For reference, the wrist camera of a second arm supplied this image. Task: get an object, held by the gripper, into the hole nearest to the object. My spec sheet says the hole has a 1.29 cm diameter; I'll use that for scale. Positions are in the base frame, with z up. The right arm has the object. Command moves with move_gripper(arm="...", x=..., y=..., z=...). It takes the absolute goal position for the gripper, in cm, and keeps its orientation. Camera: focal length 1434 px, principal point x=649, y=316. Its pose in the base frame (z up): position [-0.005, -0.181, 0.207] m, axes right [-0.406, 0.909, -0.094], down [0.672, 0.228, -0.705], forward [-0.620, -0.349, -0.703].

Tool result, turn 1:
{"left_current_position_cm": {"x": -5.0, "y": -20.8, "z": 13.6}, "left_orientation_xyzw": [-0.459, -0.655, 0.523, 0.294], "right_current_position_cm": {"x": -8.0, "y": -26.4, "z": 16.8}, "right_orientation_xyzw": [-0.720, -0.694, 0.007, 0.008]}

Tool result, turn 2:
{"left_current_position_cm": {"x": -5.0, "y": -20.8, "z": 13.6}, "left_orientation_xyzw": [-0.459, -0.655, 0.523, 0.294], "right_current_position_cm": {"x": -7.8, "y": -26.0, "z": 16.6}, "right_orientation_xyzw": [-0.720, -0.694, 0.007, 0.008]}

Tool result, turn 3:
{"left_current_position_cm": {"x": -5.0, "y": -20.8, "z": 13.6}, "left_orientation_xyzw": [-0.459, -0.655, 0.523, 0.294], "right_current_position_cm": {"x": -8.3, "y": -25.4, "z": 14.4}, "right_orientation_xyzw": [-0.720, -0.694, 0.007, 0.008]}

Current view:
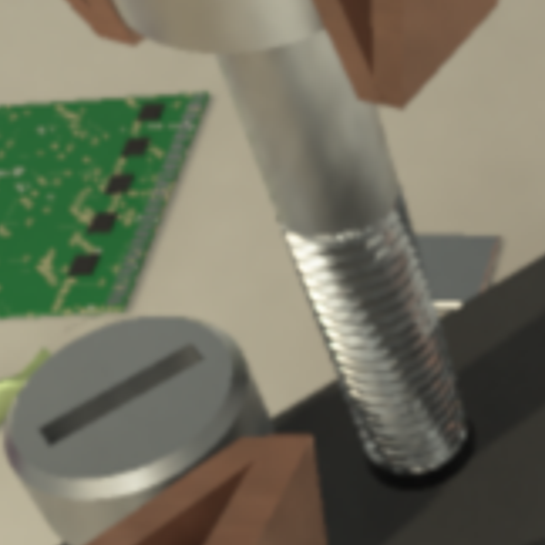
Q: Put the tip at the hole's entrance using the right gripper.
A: move_gripper(arm="right", x=-8.3, y=-25.4, z=14.1)

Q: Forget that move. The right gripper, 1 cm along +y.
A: move_gripper(arm="right", x=-8.3, y=-24.4, z=14.4)
